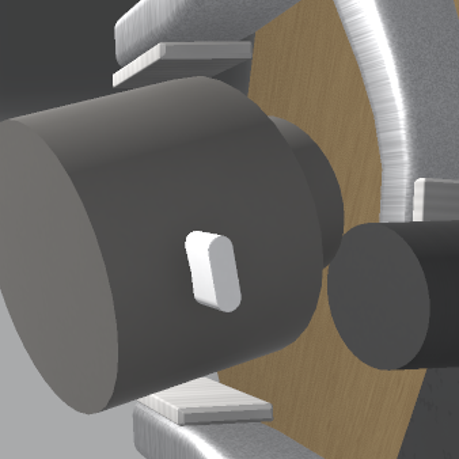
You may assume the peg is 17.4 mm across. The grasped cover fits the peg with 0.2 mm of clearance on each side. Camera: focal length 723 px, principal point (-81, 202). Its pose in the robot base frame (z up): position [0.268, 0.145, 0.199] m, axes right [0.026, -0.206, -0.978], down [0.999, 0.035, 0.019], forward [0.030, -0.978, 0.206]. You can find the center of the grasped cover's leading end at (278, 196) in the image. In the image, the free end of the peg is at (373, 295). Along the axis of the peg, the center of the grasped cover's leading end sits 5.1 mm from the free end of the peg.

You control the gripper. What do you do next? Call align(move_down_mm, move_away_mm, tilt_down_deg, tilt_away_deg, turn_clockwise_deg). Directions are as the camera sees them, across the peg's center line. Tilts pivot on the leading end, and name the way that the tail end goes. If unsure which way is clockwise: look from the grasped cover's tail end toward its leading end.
align(12.9, -9.7, -13, 7, 0)
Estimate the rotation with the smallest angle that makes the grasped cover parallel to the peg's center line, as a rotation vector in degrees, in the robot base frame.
[9, -12, 3]
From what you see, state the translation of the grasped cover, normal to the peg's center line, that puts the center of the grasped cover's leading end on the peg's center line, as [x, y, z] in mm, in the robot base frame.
[11.8, 10.6, -3.1]
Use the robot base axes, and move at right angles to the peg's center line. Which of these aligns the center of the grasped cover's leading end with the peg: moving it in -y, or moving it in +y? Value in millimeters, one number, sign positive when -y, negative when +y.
-10.6
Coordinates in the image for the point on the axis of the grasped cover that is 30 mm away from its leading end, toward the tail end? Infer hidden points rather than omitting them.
(76, 254)
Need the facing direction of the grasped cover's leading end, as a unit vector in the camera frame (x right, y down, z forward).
[0.95, -0.24, 0.22]
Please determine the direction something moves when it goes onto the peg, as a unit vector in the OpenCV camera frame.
[1.00, -0.03, 0.07]
